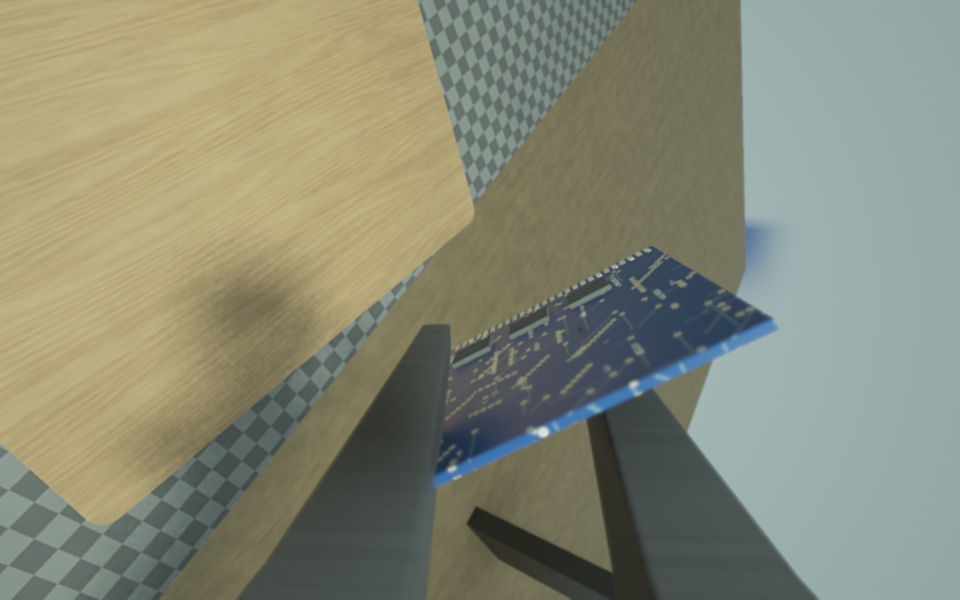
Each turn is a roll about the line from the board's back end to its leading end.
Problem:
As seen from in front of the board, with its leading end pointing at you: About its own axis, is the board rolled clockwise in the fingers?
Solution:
Yes

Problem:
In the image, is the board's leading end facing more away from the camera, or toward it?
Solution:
Away

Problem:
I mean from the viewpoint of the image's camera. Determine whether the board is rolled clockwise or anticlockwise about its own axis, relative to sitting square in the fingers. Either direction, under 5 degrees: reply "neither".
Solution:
Anticlockwise
